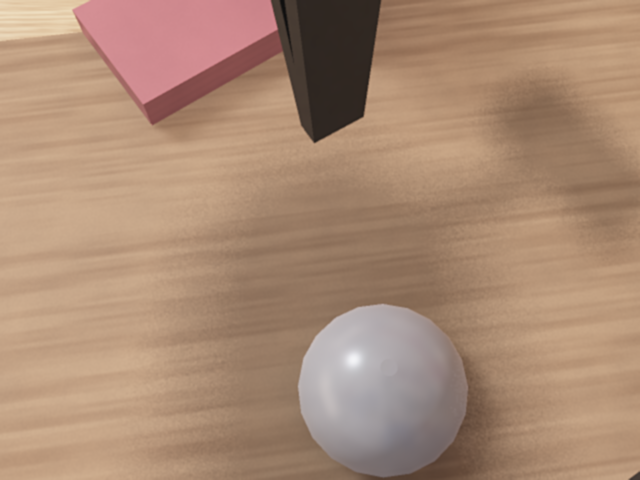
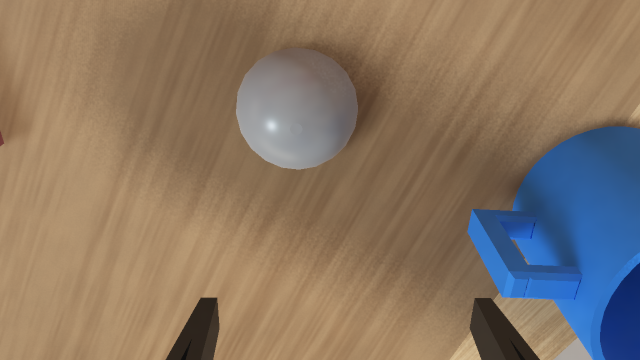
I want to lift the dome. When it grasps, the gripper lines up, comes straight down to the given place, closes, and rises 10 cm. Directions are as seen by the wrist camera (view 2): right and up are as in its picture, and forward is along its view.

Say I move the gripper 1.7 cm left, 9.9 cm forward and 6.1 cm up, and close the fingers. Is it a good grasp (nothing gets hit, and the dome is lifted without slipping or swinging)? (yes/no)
no

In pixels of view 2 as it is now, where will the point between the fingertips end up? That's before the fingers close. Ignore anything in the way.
(293, 110)

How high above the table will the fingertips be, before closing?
1.8 cm

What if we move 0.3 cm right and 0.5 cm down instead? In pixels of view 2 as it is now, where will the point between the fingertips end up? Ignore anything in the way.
(358, 332)

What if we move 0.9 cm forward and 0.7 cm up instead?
(344, 276)
